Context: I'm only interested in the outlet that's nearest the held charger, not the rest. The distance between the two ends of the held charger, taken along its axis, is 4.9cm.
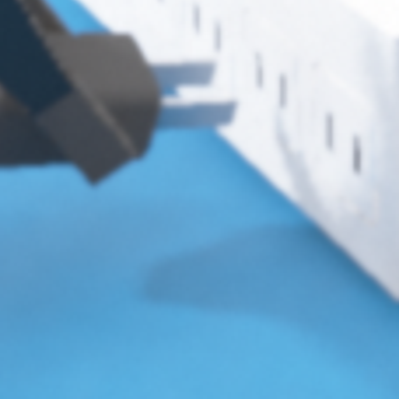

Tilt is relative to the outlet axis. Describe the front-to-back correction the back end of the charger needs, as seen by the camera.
Leaning away from the camera
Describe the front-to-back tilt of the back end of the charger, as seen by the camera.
Leaning toward the camera
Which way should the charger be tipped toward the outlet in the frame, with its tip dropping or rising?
rising
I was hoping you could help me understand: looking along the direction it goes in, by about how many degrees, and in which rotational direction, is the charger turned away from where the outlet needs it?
19° clockwise
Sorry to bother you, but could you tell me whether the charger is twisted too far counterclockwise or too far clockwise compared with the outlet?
Clockwise
